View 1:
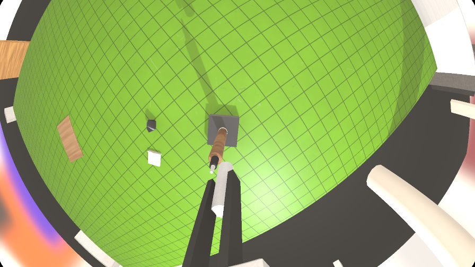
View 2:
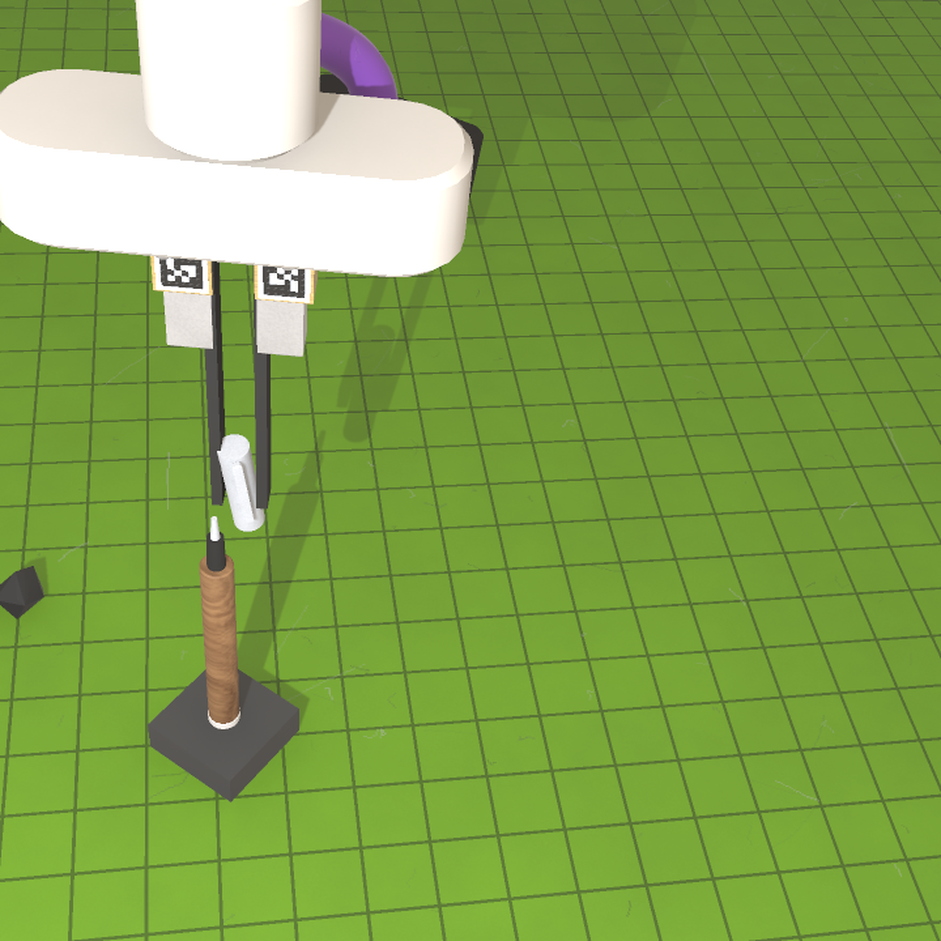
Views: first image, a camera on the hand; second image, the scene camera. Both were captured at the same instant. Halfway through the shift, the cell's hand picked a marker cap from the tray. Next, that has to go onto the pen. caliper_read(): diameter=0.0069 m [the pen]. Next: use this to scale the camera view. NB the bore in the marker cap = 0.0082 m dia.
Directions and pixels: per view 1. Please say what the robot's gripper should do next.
Swing the marker cap's tail end 9° to the near side, pivoting on its leading end. Move the marker cap 9.7 mm left and 7.4 mm to the far side. Then push it straight on.
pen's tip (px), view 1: [211, 172]
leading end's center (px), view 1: [226, 167]
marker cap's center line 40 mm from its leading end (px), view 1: [220, 210]
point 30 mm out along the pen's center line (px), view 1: [205, 196]
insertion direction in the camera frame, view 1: [-0.01, -0.26, 0.96]
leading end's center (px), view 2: [249, 519]
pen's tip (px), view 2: [214, 518]
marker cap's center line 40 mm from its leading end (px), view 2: [233, 448]
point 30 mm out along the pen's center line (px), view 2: [211, 457]
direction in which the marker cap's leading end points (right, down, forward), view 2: [0.01, 0.60, 0.80]
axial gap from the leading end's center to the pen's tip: 1.6 mm
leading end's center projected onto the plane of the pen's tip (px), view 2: [249, 522]
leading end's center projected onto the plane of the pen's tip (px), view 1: [226, 166]
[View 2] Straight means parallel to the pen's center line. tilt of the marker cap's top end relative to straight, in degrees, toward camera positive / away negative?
+7°
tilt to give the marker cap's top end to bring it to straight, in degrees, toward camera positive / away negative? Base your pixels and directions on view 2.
-7°
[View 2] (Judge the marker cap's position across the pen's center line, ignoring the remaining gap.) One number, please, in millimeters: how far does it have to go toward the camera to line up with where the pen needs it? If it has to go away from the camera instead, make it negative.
-2.5 mm
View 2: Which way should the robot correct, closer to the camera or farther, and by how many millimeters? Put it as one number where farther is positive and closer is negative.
+2.5 mm
